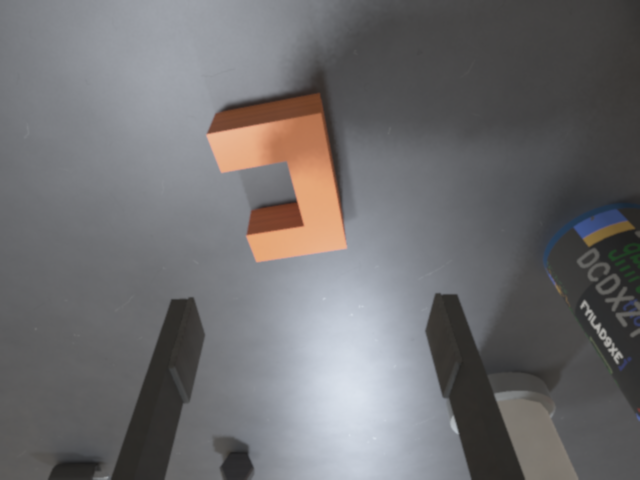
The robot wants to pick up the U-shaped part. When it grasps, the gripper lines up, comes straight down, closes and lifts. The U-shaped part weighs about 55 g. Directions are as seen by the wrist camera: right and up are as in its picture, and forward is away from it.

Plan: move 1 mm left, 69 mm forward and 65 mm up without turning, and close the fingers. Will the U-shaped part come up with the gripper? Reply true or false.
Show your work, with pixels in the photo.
Open fingertips: (238, 161) and (391, 160)
Their height above the table: 5 mm
Way in: a finger hits the U-shaped part at (231, 170).
Answer: false
